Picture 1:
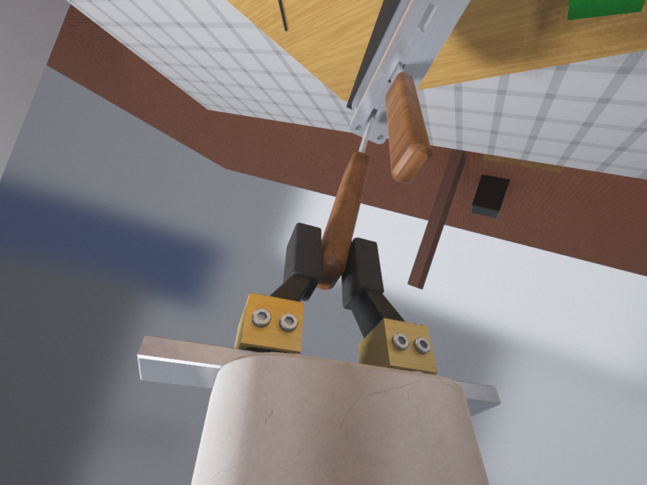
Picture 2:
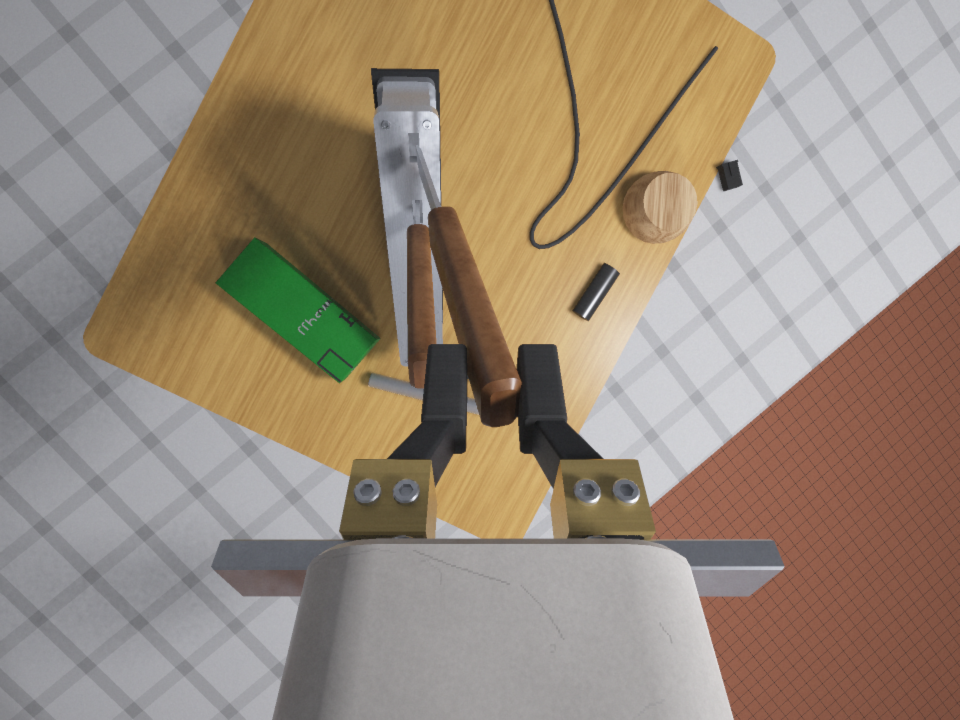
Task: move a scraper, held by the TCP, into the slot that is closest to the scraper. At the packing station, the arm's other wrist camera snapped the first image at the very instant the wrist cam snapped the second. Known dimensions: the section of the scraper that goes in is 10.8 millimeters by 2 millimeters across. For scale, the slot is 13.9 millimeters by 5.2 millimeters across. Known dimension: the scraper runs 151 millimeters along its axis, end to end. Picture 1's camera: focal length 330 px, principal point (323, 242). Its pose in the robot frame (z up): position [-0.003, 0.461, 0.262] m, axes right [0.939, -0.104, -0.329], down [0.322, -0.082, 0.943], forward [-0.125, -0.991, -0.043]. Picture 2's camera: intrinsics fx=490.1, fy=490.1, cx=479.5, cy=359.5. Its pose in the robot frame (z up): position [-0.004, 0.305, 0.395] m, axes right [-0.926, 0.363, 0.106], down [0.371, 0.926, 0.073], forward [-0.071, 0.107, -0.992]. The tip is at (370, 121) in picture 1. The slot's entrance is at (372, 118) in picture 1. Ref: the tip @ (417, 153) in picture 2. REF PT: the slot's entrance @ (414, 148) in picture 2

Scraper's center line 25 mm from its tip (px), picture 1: (365, 137)

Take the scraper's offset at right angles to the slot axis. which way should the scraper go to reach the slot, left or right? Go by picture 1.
right

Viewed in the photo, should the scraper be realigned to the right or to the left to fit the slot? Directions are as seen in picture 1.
Right

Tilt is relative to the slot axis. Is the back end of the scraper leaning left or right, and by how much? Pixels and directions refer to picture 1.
Left, 6.6°

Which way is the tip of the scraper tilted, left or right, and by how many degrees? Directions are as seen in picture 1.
Right, 6.6 degrees

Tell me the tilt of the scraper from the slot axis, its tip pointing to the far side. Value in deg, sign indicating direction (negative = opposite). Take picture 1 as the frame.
3.3

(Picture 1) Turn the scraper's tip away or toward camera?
toward

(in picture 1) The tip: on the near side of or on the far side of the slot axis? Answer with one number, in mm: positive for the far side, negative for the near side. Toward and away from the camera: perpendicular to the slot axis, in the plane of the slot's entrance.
-0.3

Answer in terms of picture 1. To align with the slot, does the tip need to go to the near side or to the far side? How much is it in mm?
0.3 mm to the far side
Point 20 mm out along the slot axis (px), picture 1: (372, 131)
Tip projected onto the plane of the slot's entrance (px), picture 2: (417, 147)

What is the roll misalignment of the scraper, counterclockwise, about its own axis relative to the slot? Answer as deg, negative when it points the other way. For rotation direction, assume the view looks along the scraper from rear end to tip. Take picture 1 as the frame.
2.5
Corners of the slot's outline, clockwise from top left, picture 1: (373, 108), (379, 111), (370, 127), (364, 124)
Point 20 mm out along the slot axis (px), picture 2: (414, 167)
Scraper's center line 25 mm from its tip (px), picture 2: (426, 179)

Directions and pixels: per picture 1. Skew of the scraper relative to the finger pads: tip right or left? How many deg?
13.4° right
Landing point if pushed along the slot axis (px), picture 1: (370, 117)
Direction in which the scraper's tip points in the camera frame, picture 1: [0.22, -0.66, 0.72]
